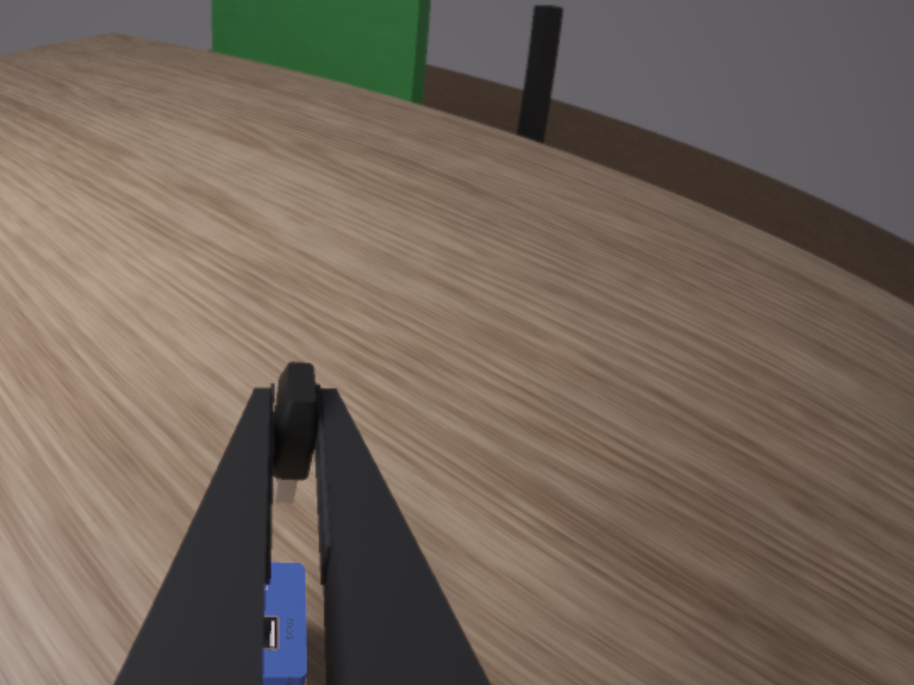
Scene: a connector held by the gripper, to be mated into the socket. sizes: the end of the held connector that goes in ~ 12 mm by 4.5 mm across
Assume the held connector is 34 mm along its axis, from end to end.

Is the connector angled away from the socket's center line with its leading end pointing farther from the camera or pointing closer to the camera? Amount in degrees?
0 degrees

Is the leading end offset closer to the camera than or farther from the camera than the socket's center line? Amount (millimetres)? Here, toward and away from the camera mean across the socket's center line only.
Farther, 0.4 mm

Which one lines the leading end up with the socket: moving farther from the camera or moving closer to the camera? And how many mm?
Closer, 0.4 mm

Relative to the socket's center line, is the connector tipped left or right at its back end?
Right

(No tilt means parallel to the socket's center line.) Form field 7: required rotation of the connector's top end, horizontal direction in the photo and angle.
Left, 5°

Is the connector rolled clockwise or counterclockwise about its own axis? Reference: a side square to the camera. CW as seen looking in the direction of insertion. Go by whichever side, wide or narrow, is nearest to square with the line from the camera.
Counterclockwise
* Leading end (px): (283, 484)
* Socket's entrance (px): (270, 632)
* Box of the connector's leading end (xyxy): [274, 465, 293, 504]
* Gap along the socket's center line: 80.2 mm
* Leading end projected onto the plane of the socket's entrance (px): (277, 632)
